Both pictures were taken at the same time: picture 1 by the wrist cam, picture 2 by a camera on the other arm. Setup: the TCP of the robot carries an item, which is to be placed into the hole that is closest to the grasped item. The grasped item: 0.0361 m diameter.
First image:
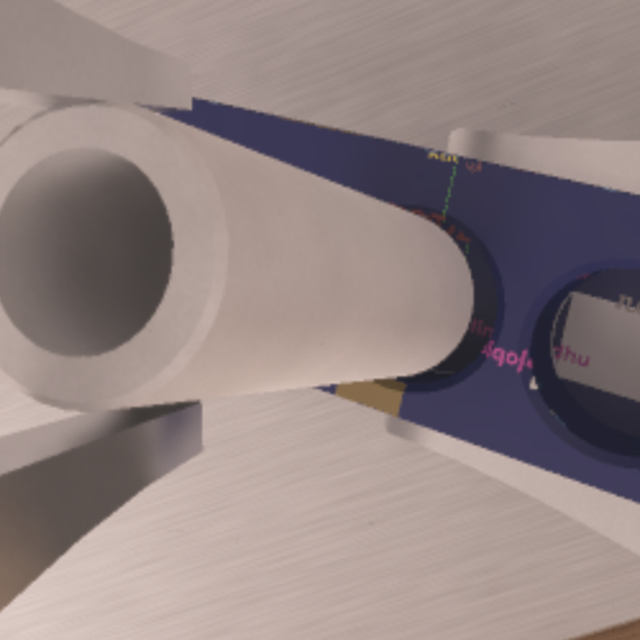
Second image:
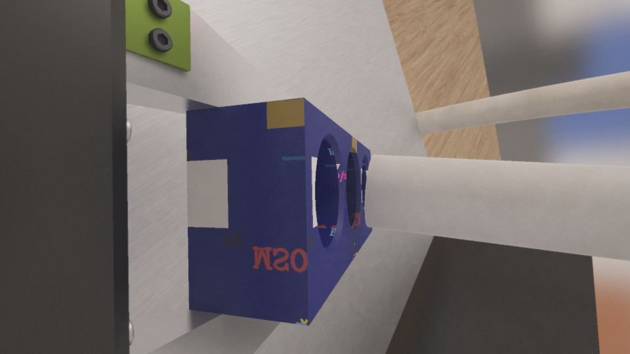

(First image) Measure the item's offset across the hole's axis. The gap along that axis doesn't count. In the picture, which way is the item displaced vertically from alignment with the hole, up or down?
Up

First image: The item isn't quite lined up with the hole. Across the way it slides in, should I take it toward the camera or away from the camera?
toward

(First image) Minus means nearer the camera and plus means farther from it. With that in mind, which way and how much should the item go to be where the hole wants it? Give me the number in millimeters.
-1.5 mm

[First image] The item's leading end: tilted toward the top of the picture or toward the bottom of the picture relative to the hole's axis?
down

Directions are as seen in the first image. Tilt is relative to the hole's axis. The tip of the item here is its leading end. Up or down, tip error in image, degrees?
Down 4.0°

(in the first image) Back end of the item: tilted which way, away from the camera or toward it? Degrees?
Toward the camera, 4.6°

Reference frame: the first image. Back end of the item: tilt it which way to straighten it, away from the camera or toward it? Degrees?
Away from the camera, 4.6°

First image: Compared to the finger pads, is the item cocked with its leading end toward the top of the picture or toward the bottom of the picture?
down
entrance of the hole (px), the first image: (407,298)
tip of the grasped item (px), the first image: (387,292)
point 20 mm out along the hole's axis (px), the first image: (378,303)
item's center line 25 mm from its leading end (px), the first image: (355,288)
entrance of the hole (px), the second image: (354,188)
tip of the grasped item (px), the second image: (371,190)
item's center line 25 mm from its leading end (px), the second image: (424,195)
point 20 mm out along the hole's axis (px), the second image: (395,188)
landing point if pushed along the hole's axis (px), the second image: (355,190)
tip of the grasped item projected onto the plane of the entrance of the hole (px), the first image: (399,290)

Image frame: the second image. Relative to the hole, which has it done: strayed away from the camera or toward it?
away

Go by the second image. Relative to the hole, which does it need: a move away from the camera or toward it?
toward

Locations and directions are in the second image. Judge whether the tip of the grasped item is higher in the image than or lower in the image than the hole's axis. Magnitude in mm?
lower, 1.0 mm

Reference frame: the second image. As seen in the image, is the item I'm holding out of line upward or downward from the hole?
downward
